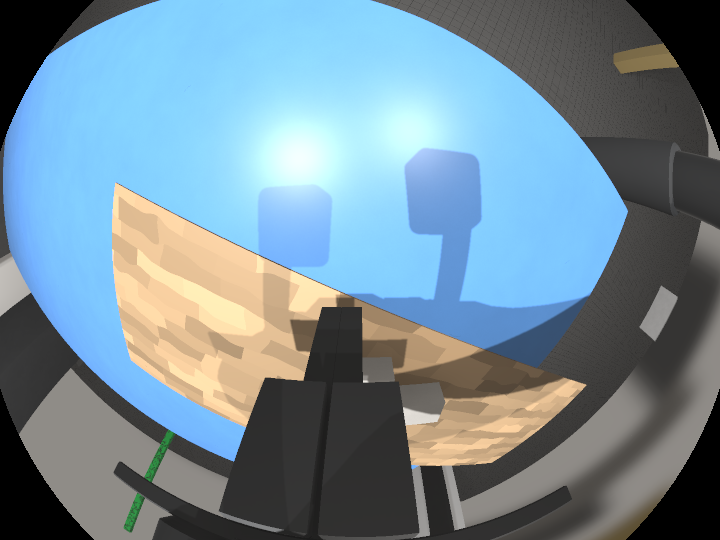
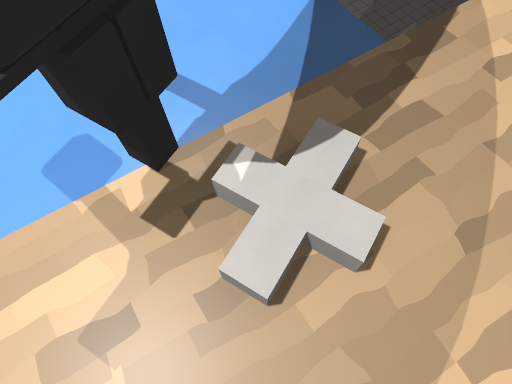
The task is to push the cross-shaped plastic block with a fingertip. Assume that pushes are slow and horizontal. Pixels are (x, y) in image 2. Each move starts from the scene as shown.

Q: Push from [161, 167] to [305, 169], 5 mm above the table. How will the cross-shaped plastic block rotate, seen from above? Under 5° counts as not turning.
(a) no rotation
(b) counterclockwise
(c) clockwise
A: c

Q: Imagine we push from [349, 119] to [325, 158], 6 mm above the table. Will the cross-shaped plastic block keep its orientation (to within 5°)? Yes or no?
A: Yes

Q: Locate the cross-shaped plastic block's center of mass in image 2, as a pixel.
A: [294, 205]

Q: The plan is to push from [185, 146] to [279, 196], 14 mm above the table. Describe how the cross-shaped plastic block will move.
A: It slides along with almost no turn.

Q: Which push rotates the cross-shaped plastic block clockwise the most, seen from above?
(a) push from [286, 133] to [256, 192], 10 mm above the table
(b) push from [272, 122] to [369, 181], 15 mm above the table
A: (b)

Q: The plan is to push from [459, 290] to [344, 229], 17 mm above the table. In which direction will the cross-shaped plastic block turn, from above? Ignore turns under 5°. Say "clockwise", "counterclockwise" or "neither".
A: neither
